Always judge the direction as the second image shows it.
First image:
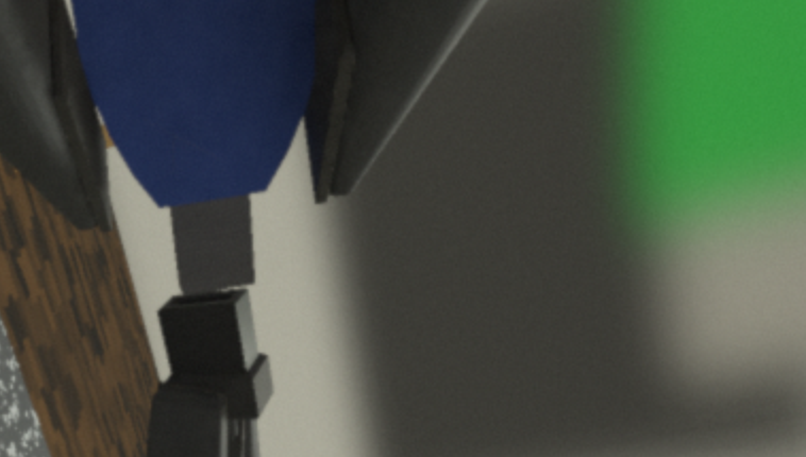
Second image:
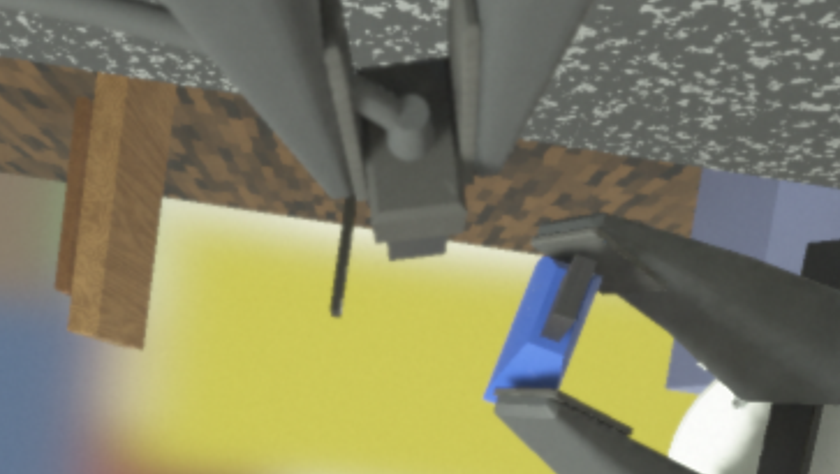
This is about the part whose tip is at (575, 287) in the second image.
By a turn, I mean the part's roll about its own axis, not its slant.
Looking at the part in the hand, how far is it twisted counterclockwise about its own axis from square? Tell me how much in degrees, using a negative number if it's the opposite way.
-7

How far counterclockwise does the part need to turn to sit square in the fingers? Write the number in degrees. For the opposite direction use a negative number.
7
